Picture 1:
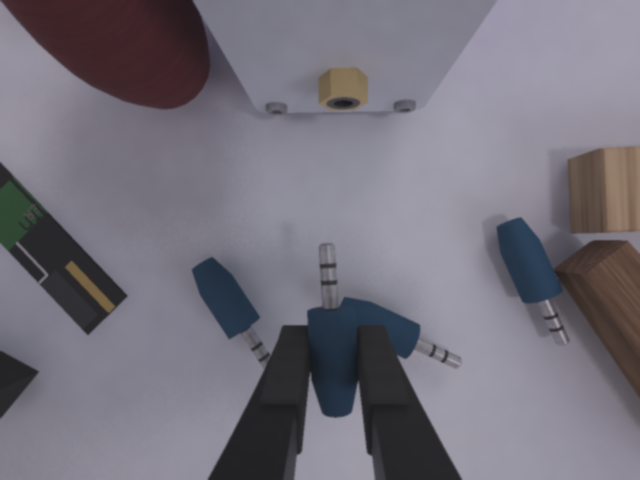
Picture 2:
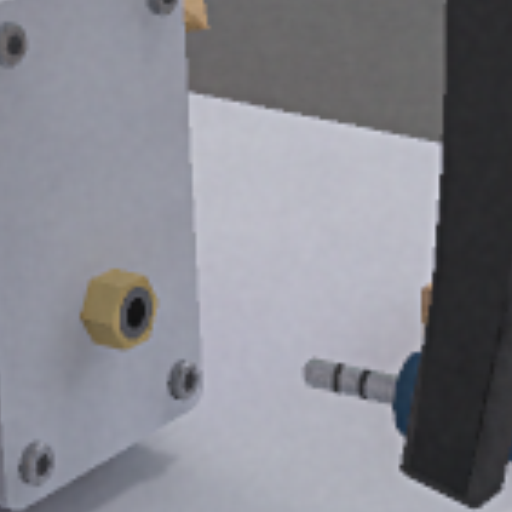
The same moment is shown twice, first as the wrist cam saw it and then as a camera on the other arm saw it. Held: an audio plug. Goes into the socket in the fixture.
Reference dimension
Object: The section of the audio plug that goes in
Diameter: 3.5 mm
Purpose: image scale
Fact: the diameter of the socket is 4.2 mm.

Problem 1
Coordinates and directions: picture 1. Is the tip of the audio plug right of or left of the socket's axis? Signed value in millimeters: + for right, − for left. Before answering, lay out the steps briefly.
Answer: Leading end at (326,243), socket at (343,103)
Gap along the axis ≈ 29.1 mm
Pushed straight in, it lands at (325,104)
Its miss has a component of 17.4 px left
Scale that way ≈ 4.79 px/mm
Offset = 17.4 / 4.79 = 3.6 mm
Final answer: -3.6
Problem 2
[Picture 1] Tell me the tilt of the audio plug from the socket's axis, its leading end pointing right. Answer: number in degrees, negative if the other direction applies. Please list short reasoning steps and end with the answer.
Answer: Leading end at (326,243)
30 mm back along its center line: (335,385)
If it were straight, that would be at (327,386)
The difference has a component of 7.8 px right
At about 4.77 px/mm, that's 7.8 / 4.77 = 1.6 mm
Its rear end leans asin(1.6 / 30) = 3° that way, so its leading end points left
Final answer: -3
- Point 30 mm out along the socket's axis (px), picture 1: (344,247)
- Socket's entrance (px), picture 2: (135,313)
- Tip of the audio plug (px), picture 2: (307,371)
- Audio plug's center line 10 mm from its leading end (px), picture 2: (382,387)
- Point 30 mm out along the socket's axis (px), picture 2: (330,359)
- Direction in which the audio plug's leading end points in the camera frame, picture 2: [-0.79, -0.05, 0.62]
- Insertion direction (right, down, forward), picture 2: [-0.75, -0.06, 0.66]
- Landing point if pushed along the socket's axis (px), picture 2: (119,325)
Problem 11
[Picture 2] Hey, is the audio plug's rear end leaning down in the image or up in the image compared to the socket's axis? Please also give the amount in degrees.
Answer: Up, 1°
